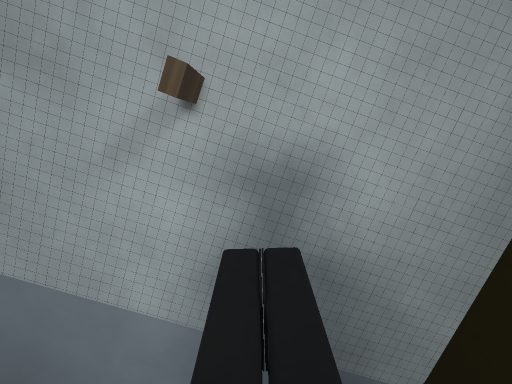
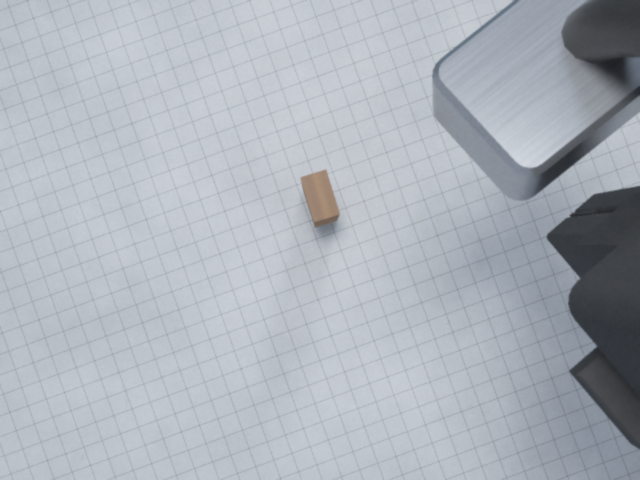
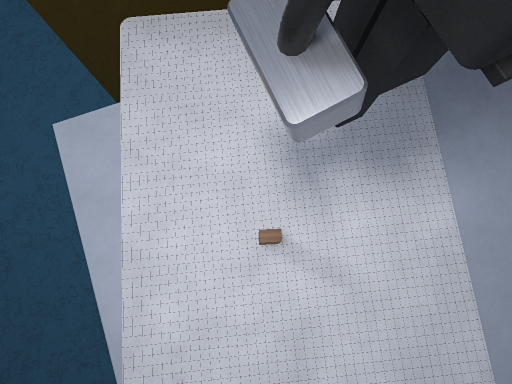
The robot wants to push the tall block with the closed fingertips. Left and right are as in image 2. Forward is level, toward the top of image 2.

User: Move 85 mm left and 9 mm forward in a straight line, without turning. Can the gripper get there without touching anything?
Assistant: Yes
